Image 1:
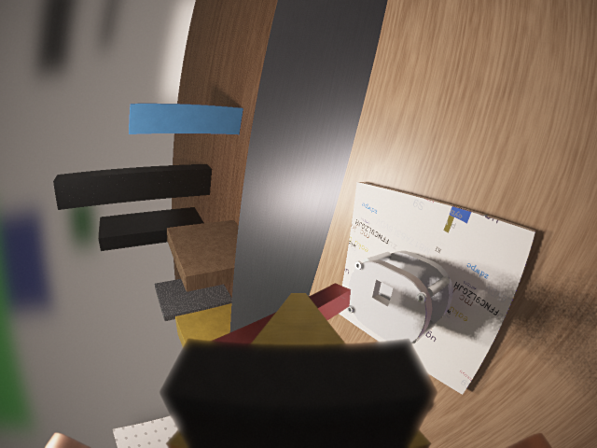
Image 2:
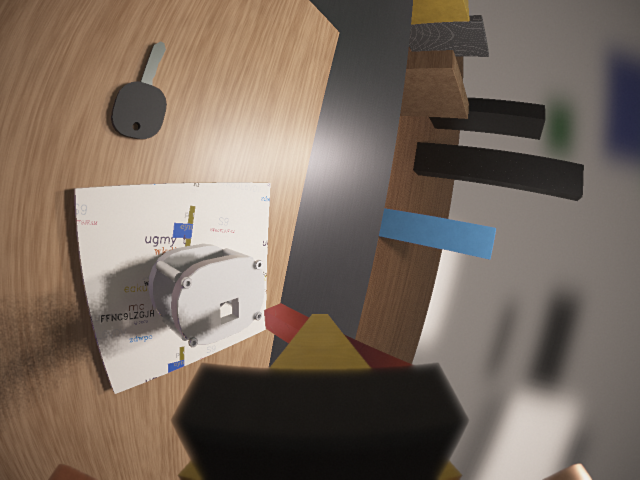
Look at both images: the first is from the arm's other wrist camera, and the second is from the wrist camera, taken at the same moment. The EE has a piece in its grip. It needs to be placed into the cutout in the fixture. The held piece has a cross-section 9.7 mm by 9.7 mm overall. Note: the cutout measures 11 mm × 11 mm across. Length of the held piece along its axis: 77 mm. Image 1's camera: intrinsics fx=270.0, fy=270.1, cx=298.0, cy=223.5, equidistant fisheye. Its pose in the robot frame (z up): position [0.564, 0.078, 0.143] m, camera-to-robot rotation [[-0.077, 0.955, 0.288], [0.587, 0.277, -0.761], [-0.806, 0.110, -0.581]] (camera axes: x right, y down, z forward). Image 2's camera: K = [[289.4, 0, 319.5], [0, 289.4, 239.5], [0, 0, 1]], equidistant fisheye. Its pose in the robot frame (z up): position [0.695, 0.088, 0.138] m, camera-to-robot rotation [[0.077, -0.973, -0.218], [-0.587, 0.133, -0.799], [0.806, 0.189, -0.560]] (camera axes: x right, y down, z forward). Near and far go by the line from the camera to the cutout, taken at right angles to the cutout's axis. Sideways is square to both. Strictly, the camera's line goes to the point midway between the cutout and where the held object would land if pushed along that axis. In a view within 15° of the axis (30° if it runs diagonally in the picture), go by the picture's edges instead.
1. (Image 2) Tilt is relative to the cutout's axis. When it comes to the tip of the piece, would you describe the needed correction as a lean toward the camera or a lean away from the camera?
Toward

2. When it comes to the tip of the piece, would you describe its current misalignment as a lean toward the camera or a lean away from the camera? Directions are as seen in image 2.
Away

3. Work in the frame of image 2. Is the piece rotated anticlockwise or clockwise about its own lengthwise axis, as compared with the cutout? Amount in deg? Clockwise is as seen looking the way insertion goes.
anticlockwise, 4 degrees

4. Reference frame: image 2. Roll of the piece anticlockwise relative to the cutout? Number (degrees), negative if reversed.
4

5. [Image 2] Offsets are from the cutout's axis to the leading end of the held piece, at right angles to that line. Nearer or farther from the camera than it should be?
farther

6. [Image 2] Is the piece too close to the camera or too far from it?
Too far

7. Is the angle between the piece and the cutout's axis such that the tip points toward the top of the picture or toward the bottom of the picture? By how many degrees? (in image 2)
up, 3 degrees
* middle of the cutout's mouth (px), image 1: (382, 293)
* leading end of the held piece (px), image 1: (342, 294)
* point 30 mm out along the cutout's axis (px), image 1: (340, 312)
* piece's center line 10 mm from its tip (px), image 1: (328, 302)
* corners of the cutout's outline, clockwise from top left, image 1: (376, 279), (393, 288), (388, 306), (371, 297)
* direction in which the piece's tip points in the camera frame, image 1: [0.72, -0.18, 0.67]
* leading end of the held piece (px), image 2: (273, 315)
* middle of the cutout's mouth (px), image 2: (229, 310)
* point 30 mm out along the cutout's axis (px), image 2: (275, 336)
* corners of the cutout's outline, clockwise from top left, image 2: (219, 303), (238, 297), (239, 317), (221, 324)
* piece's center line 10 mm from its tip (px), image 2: (287, 324)
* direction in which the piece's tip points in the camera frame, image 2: [-0.72, -0.18, 0.67]
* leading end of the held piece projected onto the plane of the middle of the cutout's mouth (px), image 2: (247, 303)
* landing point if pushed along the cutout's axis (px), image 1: (365, 285)

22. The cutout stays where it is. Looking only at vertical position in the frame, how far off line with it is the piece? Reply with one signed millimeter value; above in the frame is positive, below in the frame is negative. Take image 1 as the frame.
+7.2 mm

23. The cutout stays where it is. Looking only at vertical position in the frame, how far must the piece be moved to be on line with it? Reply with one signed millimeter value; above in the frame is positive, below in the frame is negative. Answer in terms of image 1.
-7.2 mm

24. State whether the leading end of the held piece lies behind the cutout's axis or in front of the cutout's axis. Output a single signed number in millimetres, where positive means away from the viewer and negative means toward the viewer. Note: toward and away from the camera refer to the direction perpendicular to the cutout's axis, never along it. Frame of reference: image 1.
8.5

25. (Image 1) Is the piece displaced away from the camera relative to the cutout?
Yes
